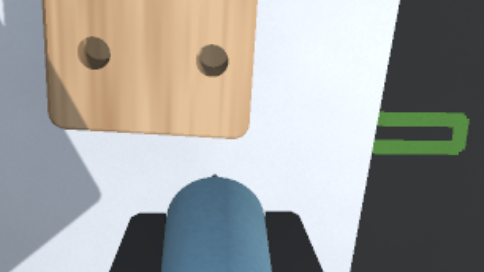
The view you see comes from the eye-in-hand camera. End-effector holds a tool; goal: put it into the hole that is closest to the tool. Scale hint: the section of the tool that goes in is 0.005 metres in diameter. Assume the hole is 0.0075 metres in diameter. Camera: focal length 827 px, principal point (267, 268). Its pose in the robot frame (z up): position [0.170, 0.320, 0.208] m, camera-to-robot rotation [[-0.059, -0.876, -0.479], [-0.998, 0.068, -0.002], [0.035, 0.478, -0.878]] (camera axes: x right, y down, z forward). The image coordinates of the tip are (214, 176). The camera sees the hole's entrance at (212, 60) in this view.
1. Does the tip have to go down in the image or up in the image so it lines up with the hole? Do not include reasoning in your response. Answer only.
Down

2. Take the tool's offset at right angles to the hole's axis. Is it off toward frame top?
Yes
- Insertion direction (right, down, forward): [-0.03, -0.48, 0.88]

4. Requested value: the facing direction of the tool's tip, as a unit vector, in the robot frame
[0.03, 0.02, -1.00]
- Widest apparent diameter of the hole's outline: 33 px
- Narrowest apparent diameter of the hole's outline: 32 px
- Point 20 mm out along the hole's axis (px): (209, 85)

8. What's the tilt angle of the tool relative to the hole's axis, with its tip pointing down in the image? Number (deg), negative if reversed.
-2

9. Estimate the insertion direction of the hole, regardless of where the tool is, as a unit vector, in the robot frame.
[0.00, 0.00, -1.00]

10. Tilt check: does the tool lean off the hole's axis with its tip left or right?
Left

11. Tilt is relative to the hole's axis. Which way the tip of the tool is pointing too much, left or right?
It points too much to the left.

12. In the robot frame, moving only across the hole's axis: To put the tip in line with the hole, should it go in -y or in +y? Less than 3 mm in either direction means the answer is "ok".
ok

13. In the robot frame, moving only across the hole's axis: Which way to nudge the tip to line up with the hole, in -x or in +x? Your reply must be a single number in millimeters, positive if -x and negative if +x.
+2.2
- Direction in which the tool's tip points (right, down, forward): [-0.06, -0.51, 0.86]
